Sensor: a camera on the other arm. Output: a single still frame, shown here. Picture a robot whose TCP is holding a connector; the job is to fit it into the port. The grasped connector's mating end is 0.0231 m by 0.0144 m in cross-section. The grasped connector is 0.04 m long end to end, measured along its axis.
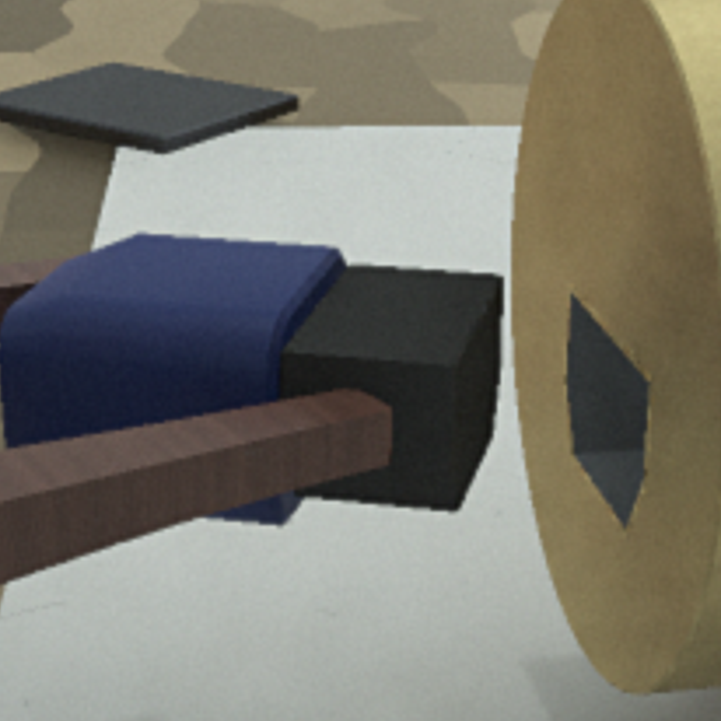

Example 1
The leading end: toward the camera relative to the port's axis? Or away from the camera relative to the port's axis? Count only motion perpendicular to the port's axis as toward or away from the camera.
Toward
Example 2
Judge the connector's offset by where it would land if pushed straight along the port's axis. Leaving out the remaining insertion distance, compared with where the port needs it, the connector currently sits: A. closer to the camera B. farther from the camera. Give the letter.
A
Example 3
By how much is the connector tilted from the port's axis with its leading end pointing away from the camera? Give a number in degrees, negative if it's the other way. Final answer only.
-23
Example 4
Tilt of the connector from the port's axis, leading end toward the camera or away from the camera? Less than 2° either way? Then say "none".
Toward
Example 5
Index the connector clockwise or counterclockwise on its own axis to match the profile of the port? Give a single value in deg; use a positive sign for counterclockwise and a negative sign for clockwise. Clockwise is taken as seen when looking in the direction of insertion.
0
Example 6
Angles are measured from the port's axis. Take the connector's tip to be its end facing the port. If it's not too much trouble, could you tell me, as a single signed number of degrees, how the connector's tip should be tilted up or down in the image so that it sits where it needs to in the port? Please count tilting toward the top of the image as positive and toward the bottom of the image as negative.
+9°
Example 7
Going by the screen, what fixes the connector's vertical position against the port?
Bring it lower
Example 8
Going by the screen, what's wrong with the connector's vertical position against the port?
It's high
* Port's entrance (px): (603, 413)
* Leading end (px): (479, 397)
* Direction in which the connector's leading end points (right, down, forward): [0.97, 0.10, -0.22]
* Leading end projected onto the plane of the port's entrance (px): (614, 388)
